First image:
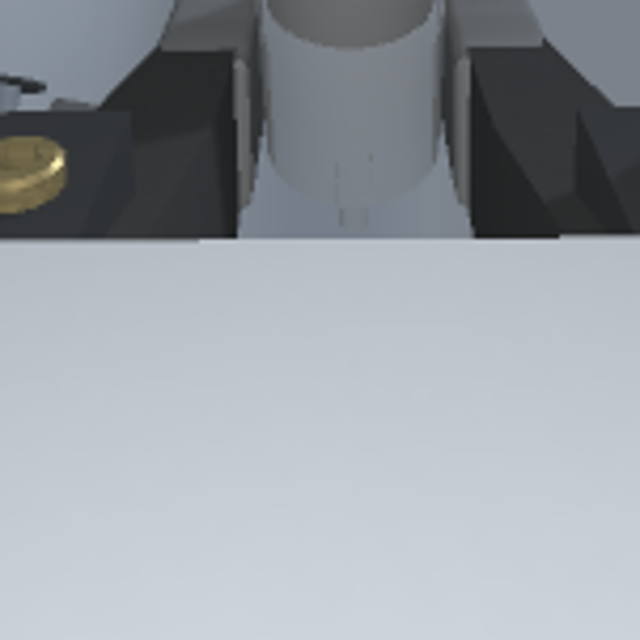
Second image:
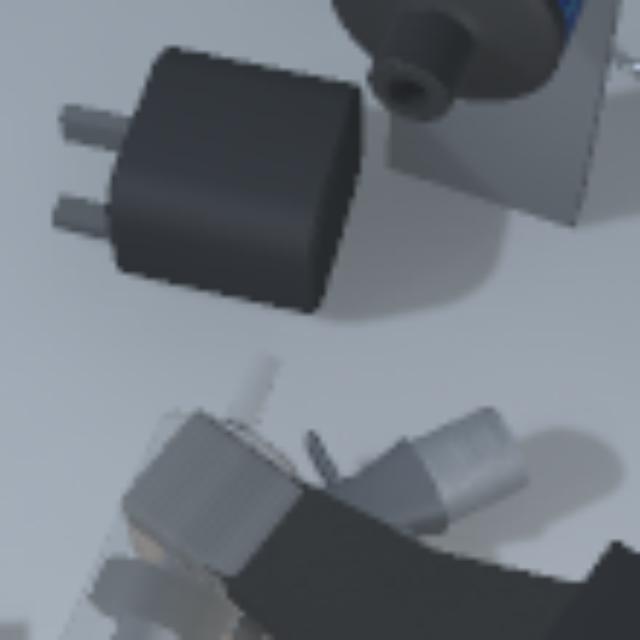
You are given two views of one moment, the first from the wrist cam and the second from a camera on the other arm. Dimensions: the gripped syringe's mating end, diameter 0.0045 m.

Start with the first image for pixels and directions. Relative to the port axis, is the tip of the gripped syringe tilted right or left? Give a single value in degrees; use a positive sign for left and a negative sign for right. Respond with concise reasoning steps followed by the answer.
Tip at (354,221)
30 mm back along its center line: (350,24)
If it were straight, that would be at (384,25)
The difference has a component of 33.0 px left
At about 9.27 px/mm, that's 33.0 / 9.27 = 3.6 mm
Its rear end leans asin(3.6 / 30) = 7° that way, so its tip points right
Final answer: -7
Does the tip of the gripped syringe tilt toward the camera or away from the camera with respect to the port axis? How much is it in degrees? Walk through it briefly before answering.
Tip at (354,221)
30 mm back along its center line: (350,24)
If it were straight, that would be at (384,25)
The difference has a component of 3.2 px toward the camera
At about 5.9 px/mm, that's 3.2 / 5.9 = 0.5 mm
Its rear end leans asin(0.5 / 30) = 1° that way, so its tip points away from the camera
Final answer: 1° away
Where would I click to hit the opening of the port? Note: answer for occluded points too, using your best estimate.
(275,480)
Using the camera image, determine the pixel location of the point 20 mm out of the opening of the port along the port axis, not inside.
(286,392)
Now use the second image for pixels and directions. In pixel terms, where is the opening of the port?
(407,93)
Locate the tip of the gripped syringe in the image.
(268,358)
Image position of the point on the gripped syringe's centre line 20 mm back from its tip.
(211,488)
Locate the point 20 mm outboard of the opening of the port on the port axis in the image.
(359,195)
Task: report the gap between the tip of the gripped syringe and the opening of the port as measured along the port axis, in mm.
52.9
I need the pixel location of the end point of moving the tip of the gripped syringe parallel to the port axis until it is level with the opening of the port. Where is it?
(406,70)
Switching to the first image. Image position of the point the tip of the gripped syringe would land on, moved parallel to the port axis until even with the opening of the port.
(314,480)
